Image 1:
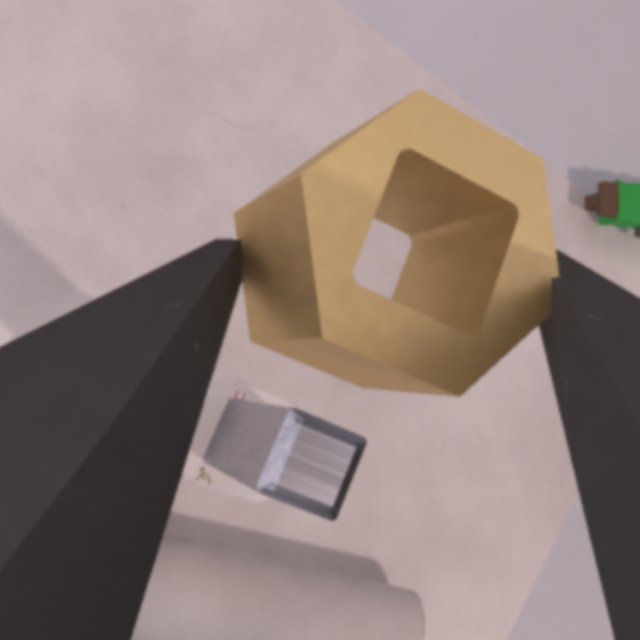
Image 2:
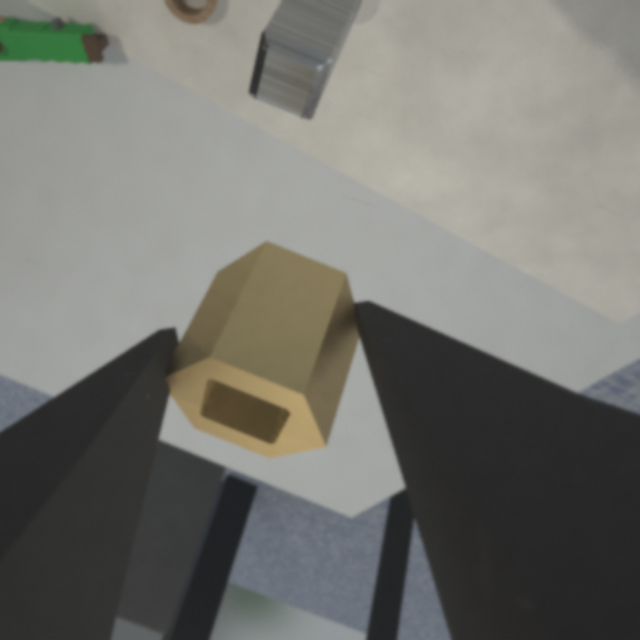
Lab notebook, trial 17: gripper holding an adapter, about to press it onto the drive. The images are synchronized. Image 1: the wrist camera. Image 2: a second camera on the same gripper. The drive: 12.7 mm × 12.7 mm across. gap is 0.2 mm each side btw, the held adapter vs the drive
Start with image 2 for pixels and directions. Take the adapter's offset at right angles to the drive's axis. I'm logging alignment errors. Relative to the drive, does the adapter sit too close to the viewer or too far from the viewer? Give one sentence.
It sits too far from the viewer.
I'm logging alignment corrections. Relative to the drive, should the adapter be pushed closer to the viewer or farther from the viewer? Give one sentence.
It should be pushed closer to the viewer.
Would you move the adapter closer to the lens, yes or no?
Yes
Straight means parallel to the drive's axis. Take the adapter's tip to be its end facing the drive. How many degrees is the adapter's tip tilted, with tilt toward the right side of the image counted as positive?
2°
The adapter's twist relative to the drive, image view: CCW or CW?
CCW
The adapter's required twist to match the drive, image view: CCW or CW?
CW
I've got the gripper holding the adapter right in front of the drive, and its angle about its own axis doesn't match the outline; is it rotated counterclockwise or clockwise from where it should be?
It's rotated 2° counterclockwise from where it should be.
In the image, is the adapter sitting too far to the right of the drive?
Yes
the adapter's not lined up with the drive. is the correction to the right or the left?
to the left
